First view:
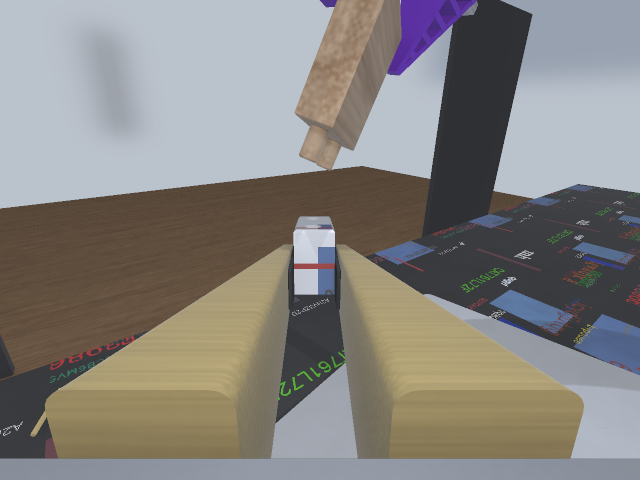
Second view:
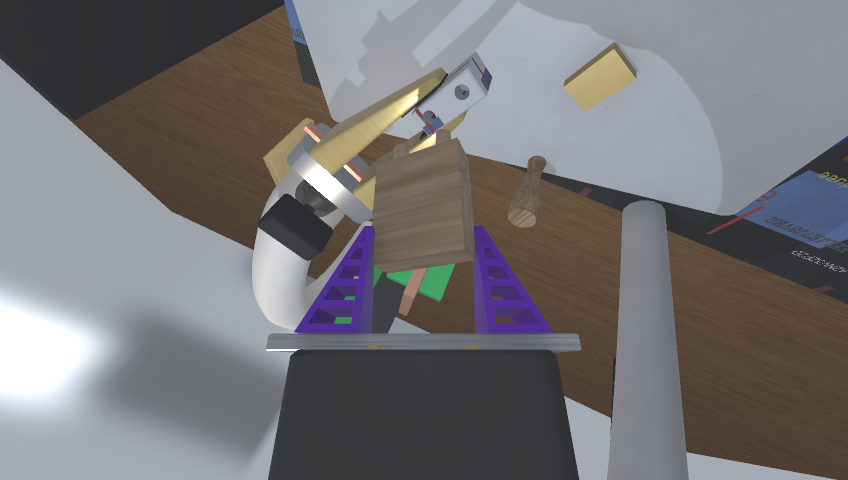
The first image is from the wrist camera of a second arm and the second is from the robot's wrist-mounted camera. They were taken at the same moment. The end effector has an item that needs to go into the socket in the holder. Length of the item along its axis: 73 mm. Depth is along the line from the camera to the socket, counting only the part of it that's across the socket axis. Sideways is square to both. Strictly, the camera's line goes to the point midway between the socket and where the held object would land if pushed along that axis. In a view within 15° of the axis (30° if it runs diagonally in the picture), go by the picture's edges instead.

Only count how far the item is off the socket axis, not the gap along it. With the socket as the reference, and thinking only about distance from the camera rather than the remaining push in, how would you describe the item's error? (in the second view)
Further from the camera than the target
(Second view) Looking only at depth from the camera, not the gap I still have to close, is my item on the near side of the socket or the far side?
It's on the far side.
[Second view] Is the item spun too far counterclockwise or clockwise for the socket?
Clockwise
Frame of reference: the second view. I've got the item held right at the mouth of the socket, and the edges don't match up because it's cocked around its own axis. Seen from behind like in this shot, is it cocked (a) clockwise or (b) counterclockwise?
a
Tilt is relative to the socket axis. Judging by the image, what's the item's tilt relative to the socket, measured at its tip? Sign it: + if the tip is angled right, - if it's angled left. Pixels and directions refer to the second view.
-21°
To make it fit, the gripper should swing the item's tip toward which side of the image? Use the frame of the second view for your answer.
Right
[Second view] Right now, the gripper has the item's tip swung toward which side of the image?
Left
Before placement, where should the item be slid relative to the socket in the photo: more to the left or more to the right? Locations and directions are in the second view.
It should be slid more to the right.
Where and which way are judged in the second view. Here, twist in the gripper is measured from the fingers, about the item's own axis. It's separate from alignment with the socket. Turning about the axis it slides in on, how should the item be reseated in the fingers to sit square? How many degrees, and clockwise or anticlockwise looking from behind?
26 degrees clockwise
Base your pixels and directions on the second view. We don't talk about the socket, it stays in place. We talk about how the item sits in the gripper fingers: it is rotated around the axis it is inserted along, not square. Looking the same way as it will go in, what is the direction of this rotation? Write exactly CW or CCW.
CCW
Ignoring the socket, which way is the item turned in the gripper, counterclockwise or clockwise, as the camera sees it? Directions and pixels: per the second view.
It's turned counterclockwise in the gripper.
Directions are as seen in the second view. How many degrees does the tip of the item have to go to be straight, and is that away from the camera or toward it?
9°, away from the camera
